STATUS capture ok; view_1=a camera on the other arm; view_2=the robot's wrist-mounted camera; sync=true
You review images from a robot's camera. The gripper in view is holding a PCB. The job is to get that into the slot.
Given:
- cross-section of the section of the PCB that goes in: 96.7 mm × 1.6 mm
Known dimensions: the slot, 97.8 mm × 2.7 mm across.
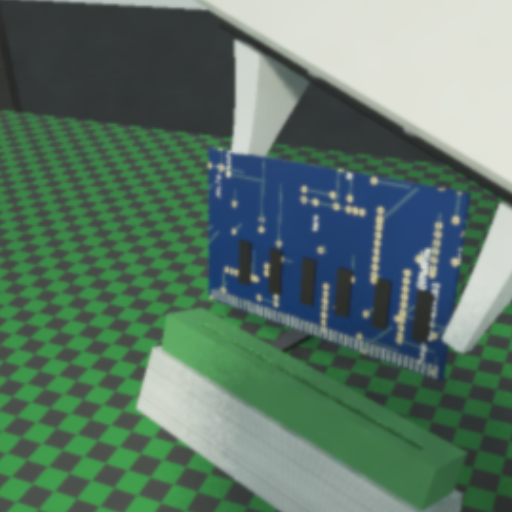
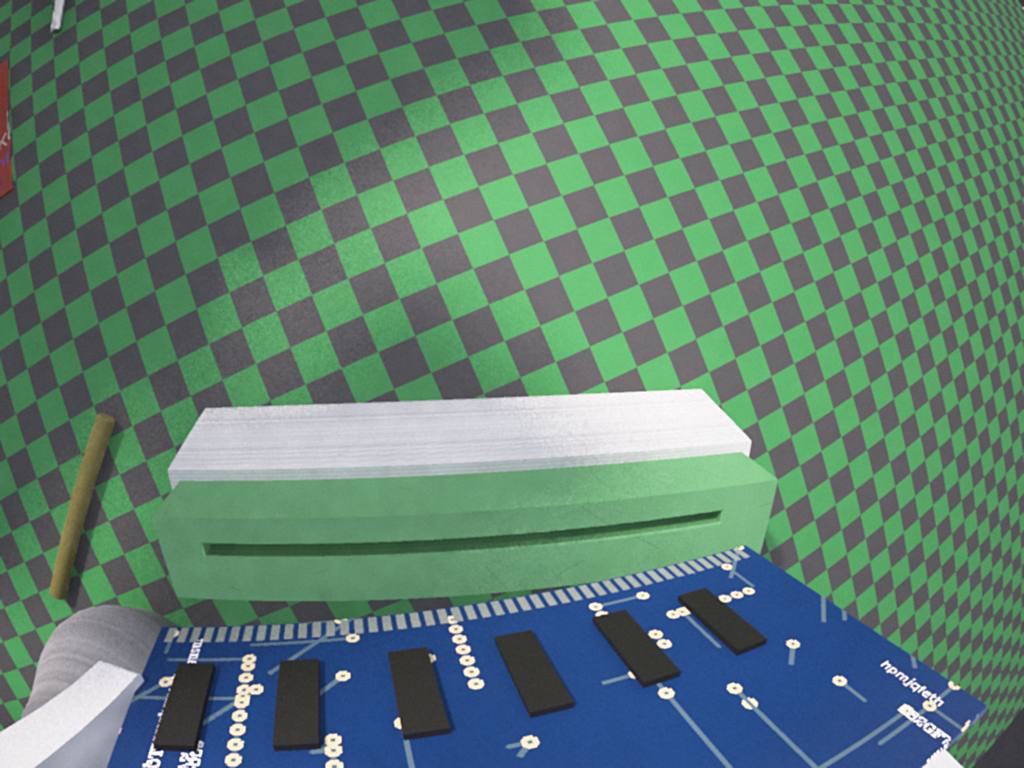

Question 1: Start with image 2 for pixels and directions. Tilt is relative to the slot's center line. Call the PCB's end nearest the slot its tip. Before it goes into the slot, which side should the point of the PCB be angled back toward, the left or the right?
It should be angled back toward the right.

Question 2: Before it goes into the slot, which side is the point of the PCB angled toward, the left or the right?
It's angled toward the left.

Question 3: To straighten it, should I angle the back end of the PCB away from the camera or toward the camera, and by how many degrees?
Away from the camera, 5 degrees
